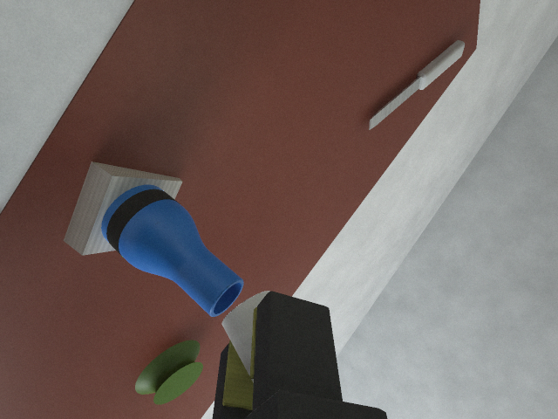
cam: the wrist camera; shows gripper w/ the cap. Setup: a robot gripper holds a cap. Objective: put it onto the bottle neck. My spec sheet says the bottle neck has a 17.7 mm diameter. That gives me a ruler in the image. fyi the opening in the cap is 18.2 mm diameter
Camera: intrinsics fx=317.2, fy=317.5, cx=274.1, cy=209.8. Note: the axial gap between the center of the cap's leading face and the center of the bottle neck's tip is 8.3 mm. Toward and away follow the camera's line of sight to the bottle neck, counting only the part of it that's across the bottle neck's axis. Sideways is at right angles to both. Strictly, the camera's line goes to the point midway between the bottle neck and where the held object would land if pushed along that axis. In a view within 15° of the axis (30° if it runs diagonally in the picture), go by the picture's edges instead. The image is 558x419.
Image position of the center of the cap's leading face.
(247, 307)
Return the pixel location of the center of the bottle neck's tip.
(228, 298)
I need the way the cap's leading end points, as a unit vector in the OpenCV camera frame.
[-0.54, -0.72, 0.43]
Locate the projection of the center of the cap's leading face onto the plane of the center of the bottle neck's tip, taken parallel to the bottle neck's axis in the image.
(231, 293)
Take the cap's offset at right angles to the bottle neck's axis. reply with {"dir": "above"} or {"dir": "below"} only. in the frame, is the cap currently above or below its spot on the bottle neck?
{"dir": "above"}
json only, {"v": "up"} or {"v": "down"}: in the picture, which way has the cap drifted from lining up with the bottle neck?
{"v": "up"}
